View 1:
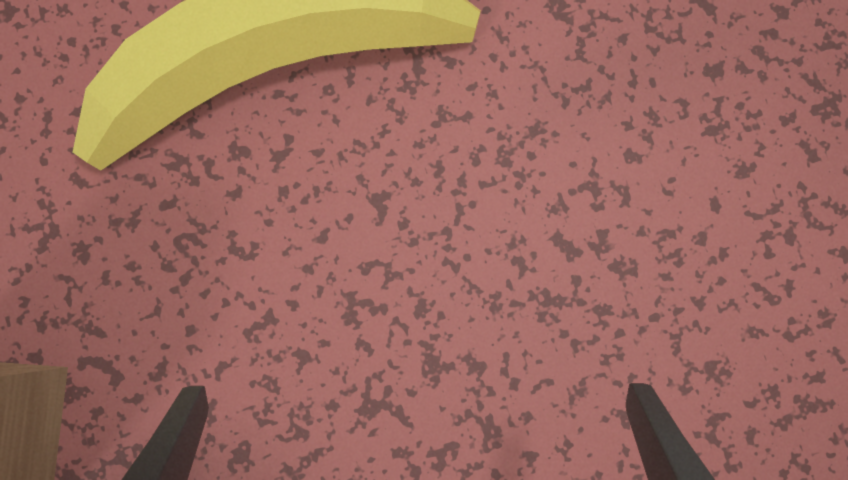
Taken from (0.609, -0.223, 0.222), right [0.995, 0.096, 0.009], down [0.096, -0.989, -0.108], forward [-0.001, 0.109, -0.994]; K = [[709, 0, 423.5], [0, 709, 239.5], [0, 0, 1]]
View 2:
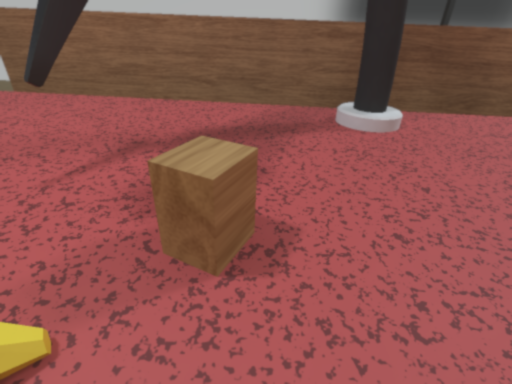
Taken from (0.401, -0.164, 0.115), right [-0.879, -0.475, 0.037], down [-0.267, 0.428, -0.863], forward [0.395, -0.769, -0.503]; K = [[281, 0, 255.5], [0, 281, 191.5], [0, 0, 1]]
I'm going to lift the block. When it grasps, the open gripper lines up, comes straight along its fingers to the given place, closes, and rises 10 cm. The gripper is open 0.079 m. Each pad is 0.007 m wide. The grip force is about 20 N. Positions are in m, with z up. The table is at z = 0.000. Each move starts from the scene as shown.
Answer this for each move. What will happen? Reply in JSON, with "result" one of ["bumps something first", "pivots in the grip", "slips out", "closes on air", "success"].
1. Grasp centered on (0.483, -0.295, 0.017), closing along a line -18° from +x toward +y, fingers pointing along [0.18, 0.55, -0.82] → {"result": "slips out"}
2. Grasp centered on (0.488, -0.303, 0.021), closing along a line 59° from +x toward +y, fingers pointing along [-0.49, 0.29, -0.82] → {"result": "slips out"}
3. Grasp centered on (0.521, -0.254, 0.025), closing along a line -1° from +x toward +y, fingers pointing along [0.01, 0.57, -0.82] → {"result": "bumps something first"}
